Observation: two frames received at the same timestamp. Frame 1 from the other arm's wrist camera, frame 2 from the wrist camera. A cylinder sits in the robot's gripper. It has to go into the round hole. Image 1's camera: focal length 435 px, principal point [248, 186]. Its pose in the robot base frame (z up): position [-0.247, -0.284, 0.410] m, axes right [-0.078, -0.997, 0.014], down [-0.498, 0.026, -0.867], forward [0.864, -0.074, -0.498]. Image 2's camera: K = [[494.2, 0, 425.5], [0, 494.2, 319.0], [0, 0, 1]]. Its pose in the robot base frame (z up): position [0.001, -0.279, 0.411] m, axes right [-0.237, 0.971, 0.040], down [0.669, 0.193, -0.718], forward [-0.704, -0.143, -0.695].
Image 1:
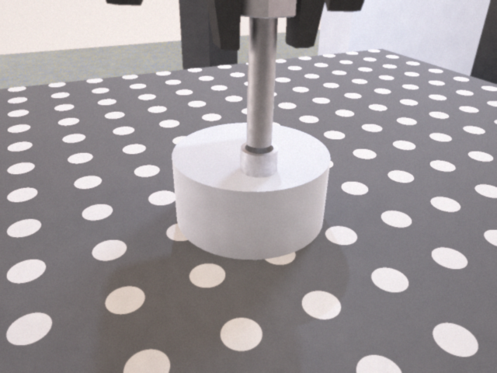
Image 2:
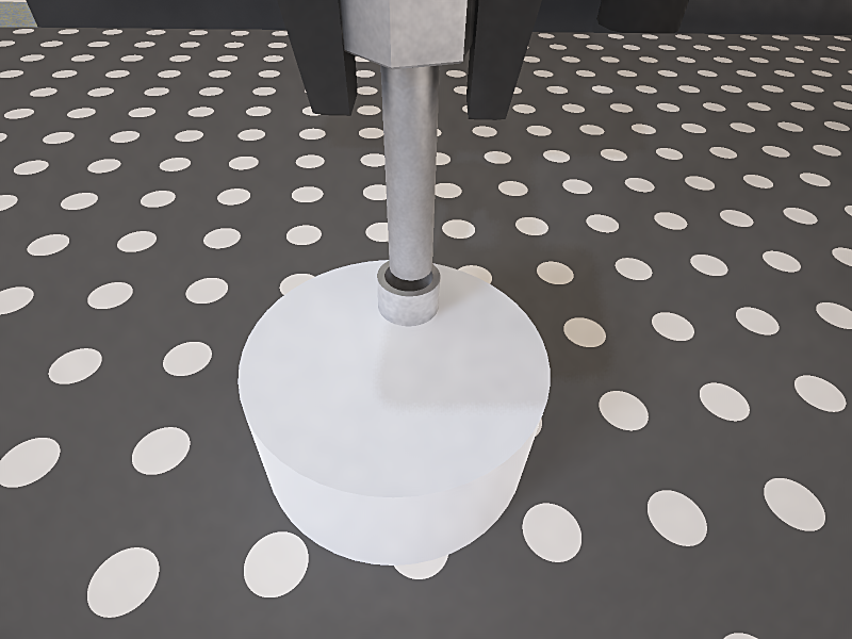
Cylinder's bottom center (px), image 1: [259, 143]
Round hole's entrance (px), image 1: [259, 147]
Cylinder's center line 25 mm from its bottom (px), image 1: [261, 80]
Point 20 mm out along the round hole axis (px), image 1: [260, 99]
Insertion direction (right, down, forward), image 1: [-0.01, 0.87, 0.50]
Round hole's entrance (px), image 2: [408, 275]
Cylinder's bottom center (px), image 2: [410, 266]
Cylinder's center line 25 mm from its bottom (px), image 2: [410, 170]
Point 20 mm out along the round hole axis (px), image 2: [410, 201]
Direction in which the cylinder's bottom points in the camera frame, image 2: [-0.02, 0.69, 0.72]
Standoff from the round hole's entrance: 2.3 mm
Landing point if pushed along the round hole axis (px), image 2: [410, 273]
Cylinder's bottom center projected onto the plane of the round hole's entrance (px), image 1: [258, 148]
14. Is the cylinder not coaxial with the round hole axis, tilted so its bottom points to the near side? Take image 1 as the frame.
Yes
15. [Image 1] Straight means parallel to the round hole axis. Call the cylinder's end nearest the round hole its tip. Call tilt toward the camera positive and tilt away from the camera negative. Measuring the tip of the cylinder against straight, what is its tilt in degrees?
+2°
